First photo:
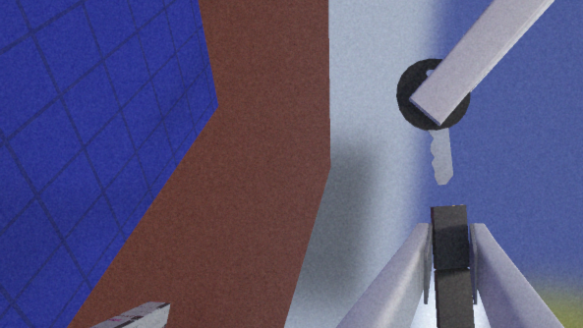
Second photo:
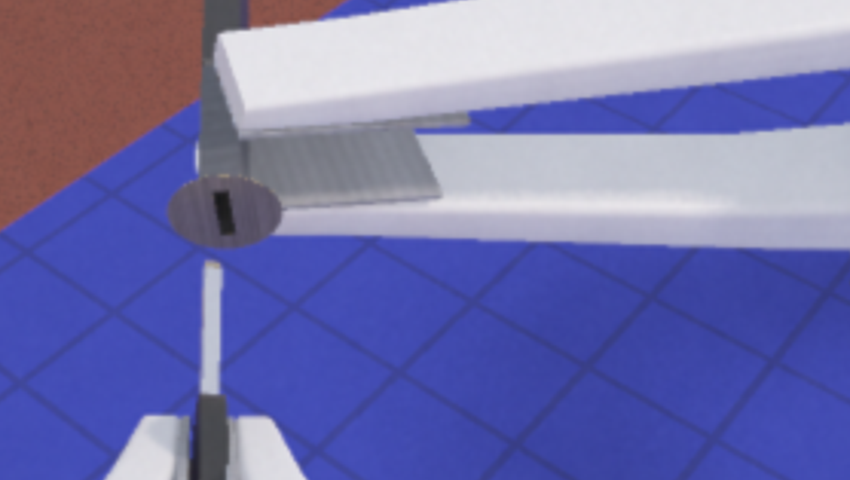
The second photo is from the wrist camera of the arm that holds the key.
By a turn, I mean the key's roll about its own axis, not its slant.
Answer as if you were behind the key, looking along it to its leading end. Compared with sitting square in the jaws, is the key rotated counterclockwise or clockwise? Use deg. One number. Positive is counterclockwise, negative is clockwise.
-4
